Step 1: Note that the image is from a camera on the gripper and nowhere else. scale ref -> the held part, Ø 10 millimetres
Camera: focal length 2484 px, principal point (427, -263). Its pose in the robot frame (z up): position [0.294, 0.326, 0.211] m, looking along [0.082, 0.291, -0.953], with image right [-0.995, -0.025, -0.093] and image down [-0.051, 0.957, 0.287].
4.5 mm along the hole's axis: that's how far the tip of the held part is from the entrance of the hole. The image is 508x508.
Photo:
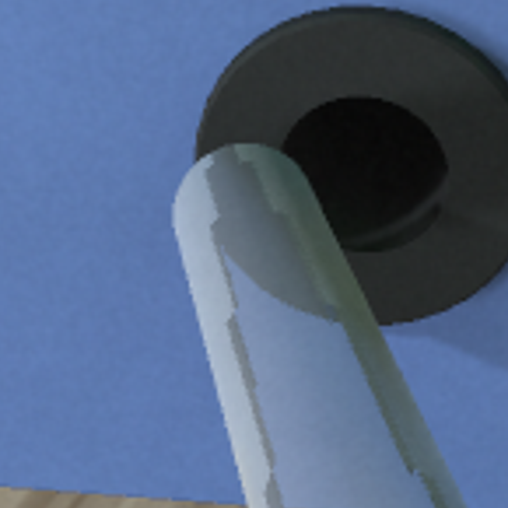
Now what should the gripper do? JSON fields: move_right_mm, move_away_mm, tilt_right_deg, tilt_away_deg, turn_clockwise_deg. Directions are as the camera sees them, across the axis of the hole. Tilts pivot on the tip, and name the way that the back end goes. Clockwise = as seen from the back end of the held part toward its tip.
{"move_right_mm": 7.4, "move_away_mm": -3.2, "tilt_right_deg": -11, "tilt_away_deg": 16, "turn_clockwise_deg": 0}

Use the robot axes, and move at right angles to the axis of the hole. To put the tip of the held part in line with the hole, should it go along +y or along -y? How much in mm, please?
-y, 1.2 mm

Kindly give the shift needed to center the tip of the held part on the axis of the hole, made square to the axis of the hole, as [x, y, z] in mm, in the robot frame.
[-7.9, -1.2, 0.0]

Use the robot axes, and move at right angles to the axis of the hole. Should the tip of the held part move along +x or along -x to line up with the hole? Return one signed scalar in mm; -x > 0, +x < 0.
7.9

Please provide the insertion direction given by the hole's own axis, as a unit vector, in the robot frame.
[0.00, 0.00, -1.00]
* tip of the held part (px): (243, 212)
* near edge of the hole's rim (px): (386, 100)
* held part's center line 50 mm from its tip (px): (340, 472)
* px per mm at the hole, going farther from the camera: 12.5
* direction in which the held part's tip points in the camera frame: [-0.17, -0.08, 0.98]
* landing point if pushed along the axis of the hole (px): (254, 183)
